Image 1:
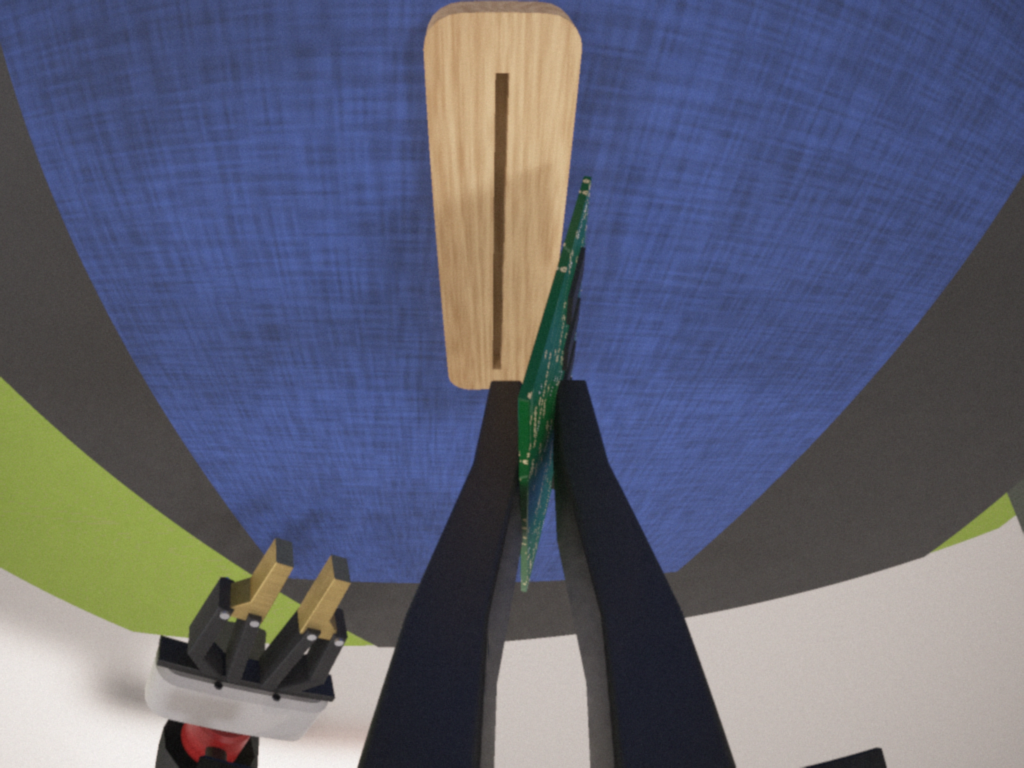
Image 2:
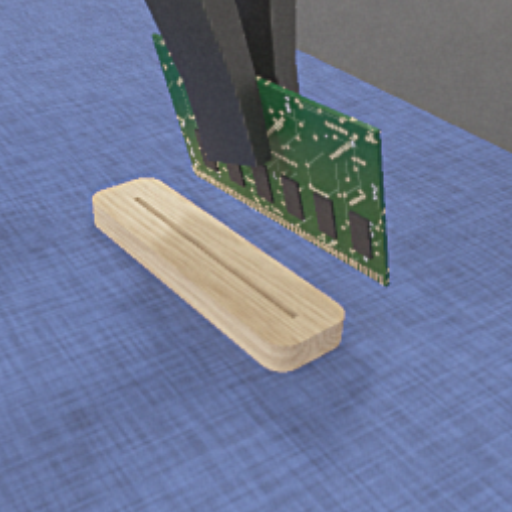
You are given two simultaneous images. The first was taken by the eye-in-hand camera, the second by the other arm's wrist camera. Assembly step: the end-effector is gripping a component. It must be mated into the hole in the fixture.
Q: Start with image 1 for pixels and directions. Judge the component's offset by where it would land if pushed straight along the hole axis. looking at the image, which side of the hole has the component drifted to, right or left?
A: right

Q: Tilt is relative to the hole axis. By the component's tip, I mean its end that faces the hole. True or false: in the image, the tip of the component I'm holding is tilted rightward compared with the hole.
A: True

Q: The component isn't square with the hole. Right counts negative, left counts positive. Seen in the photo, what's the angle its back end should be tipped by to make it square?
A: -18°

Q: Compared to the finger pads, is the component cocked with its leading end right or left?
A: Right

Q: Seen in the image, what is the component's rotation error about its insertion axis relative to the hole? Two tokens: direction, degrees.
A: anticlockwise 3

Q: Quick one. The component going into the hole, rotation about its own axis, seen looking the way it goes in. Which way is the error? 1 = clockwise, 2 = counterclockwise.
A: 2

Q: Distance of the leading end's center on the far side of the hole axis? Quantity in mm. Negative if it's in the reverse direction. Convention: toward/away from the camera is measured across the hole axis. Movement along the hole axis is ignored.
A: 19.5

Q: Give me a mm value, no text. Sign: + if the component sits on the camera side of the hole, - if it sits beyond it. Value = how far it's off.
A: -19.5
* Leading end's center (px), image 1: (574, 330)
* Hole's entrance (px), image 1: (498, 251)
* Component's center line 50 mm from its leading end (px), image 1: (530, 506)
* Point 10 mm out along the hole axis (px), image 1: (501, 278)
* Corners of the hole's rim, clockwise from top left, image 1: (495, 78), (509, 78), (501, 366), (492, 367)
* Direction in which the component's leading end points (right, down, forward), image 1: [0.24, -0.78, 0.58]
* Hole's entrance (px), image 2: (207, 250)
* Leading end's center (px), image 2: (282, 223)
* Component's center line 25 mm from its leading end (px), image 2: (269, 164)
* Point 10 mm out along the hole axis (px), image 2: (207, 225)
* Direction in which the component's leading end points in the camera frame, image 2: [0.23, 0.59, 0.77]
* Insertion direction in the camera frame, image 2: [0.00, 0.76, 0.65]
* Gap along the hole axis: 12.0 mm
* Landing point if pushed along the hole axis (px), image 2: (279, 254)
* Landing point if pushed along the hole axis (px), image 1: (567, 297)

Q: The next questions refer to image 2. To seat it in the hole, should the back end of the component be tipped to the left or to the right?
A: right

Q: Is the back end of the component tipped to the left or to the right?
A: left
